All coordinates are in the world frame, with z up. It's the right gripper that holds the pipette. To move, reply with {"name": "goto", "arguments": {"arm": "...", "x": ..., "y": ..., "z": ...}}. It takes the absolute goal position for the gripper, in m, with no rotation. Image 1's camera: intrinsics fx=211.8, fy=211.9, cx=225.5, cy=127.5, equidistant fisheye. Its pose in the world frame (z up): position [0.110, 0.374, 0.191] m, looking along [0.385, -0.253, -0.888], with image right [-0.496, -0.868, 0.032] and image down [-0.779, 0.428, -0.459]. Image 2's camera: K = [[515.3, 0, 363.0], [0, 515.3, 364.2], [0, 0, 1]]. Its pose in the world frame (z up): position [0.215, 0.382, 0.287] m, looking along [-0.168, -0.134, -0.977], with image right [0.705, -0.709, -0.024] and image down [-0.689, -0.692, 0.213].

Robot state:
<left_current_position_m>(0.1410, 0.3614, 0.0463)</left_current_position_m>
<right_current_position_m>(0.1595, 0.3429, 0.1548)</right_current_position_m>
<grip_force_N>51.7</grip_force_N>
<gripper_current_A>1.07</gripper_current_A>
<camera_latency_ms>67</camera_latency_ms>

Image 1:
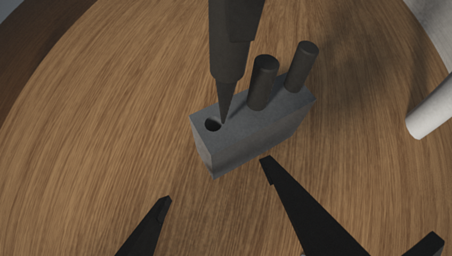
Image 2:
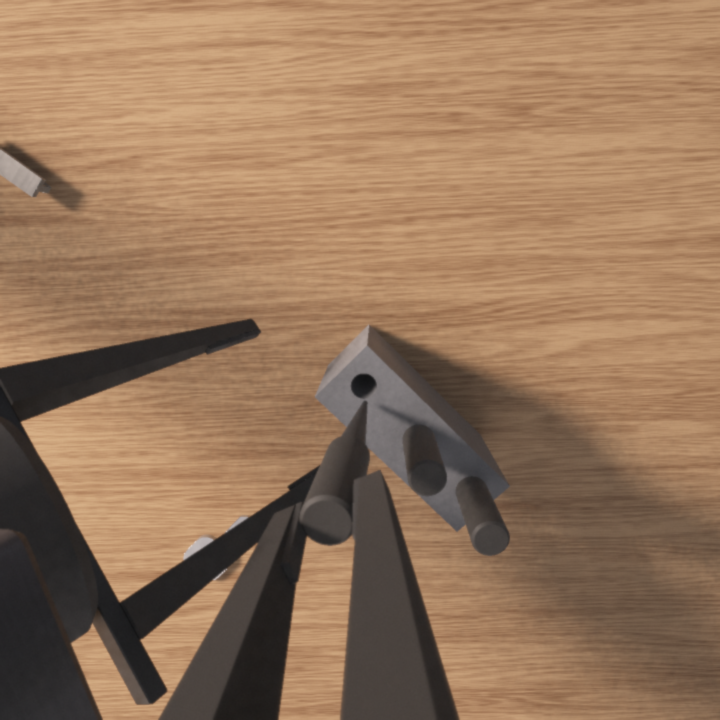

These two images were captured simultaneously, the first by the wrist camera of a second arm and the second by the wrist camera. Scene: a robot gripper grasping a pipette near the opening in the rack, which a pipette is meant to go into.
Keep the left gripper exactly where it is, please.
{"name": "goto", "arguments": {"arm": "left", "x": 0.1410, "y": 0.3614, "z": 0.0463}}
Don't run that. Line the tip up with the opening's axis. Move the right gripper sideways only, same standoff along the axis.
{"name": "goto", "arguments": {"arm": "right", "x": 0.1636, "y": 0.3480, "z": 0.1548}}
